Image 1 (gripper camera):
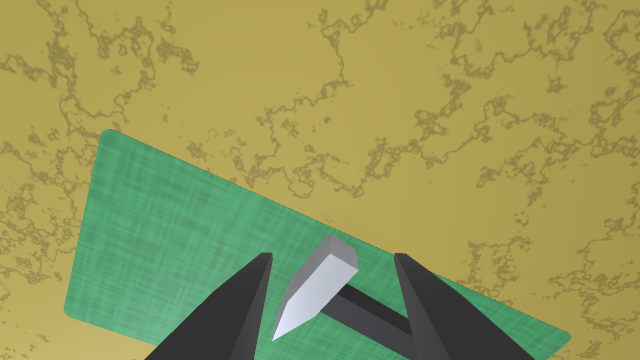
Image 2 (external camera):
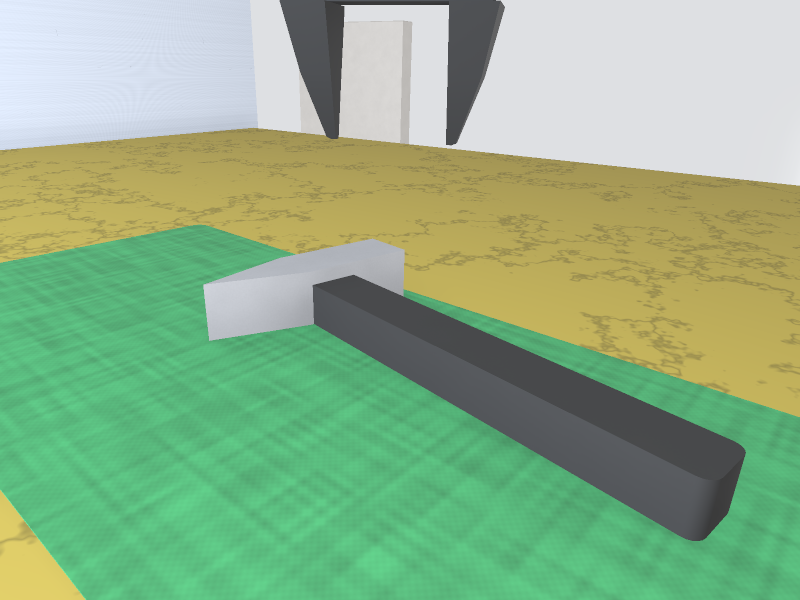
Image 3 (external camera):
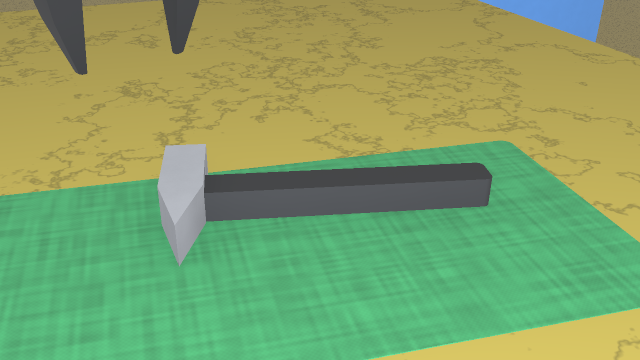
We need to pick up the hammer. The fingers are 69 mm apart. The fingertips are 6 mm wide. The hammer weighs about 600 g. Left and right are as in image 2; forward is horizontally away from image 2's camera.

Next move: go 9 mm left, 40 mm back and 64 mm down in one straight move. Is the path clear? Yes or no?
Yes
